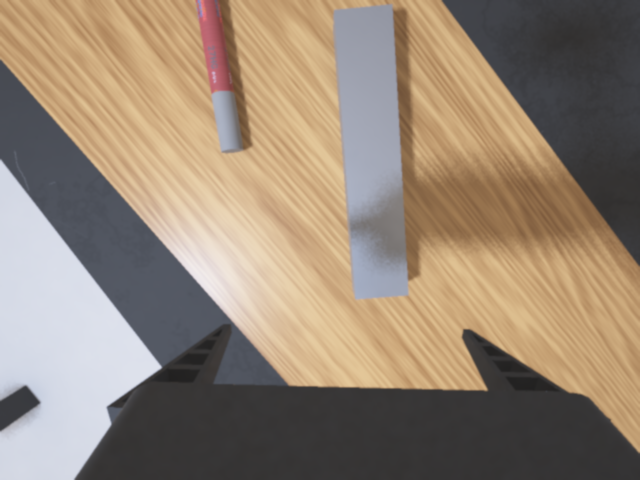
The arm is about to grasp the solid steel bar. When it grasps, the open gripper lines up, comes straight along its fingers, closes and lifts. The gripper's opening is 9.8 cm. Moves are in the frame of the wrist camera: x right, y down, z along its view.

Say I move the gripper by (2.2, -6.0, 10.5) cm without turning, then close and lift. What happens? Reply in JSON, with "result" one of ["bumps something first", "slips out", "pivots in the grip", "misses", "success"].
{"result": "pivots in the grip"}

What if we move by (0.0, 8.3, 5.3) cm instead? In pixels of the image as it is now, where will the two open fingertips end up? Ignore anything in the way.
(255, 446) and (423, 451)

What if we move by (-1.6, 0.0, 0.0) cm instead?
(193, 327) and (423, 332)

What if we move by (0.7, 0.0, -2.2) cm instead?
(235, 344) and (508, 350)

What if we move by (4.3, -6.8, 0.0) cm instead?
(331, 168) and (563, 172)

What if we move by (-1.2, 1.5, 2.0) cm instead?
(218, 348) and (420, 352)

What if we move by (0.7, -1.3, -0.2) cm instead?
(246, 298) and (481, 303)

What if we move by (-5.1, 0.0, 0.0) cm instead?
(111, 328) and (341, 333)
